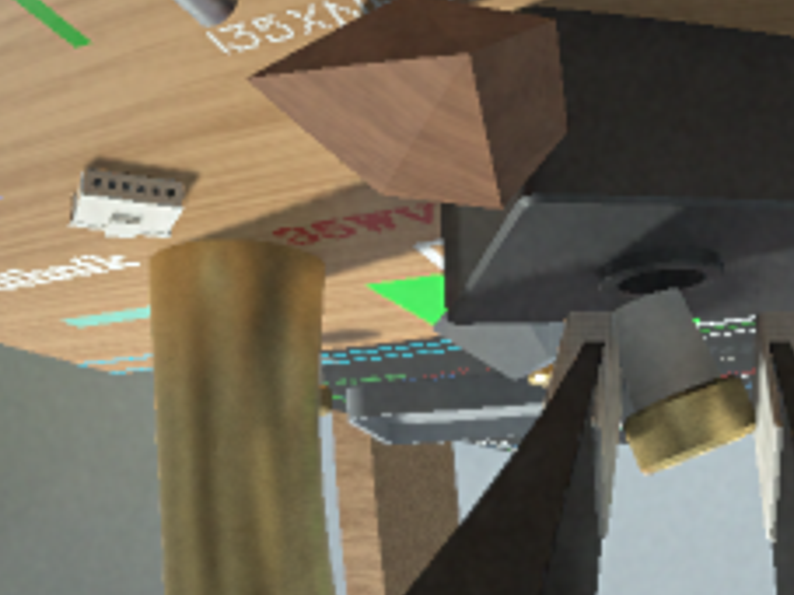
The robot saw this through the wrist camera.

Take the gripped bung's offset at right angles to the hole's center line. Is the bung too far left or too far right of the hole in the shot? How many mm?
Left, 3.6 mm
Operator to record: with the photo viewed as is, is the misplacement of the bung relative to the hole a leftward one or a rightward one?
Leftward
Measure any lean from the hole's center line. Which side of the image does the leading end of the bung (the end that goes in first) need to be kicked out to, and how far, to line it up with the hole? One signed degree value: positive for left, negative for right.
-15°
